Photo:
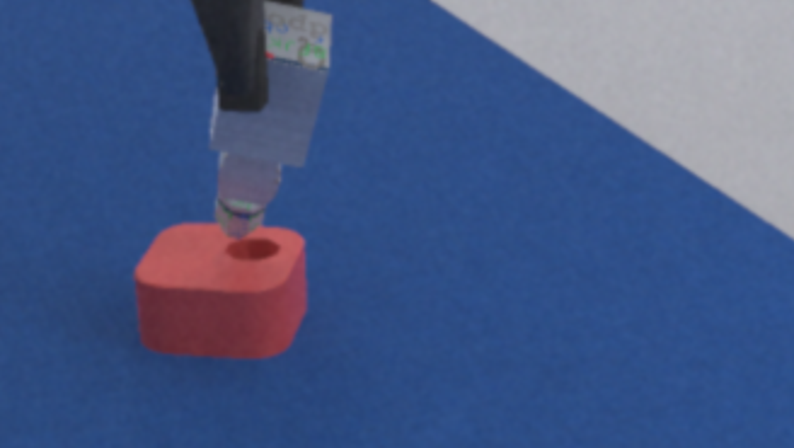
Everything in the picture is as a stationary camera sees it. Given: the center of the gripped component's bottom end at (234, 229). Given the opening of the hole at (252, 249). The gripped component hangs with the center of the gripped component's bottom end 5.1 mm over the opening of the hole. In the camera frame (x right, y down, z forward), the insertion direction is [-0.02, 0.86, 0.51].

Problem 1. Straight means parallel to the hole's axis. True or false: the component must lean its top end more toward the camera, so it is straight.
False
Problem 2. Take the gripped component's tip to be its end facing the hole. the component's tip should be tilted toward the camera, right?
yes
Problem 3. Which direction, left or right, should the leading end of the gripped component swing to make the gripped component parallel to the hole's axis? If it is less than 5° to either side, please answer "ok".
right
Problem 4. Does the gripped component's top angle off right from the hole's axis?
yes
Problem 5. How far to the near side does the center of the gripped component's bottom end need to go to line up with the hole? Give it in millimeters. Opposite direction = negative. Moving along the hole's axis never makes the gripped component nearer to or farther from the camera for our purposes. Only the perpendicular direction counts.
1.5
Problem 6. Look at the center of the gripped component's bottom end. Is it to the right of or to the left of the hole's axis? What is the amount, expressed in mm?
4.3 mm left
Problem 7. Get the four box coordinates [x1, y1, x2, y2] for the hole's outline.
[224, 238, 280, 260]
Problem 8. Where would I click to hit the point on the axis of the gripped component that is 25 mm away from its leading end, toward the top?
(251, 159)
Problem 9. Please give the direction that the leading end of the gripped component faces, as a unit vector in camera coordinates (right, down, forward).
[-0.29, 0.61, 0.74]
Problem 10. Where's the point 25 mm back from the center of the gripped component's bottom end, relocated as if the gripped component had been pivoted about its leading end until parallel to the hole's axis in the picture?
(228, 138)
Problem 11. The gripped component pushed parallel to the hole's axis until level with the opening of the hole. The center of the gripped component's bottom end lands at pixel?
(236, 247)
